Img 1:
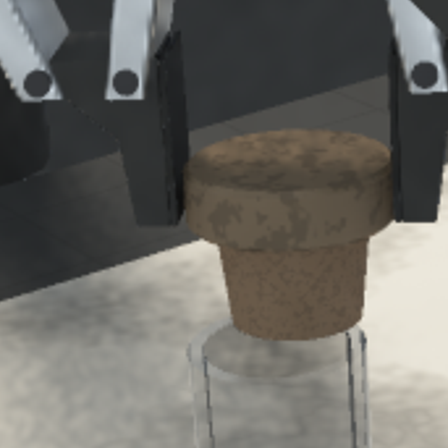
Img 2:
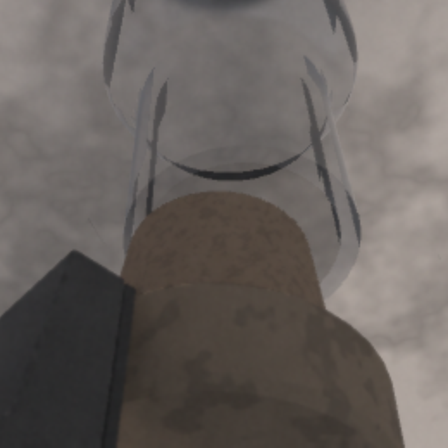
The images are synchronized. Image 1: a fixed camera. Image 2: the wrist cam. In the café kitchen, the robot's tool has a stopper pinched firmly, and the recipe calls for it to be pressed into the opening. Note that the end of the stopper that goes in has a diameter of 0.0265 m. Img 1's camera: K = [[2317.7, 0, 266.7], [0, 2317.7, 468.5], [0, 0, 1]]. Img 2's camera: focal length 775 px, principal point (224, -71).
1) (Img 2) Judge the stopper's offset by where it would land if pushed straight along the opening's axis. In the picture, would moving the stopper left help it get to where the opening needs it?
No
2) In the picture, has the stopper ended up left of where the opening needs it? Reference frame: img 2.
Yes
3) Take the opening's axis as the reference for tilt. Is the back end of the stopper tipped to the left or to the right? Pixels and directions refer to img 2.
left
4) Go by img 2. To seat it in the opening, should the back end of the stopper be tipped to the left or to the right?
right
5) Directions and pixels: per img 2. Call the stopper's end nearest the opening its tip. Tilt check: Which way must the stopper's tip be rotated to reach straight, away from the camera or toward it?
The tip must be rotated 2° away from the camera.
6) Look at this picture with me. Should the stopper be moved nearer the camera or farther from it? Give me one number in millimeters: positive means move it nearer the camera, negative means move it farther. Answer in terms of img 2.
-2.5 mm
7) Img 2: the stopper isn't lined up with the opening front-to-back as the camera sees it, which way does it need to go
back, away from the camera
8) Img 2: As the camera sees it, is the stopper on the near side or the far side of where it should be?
the near side
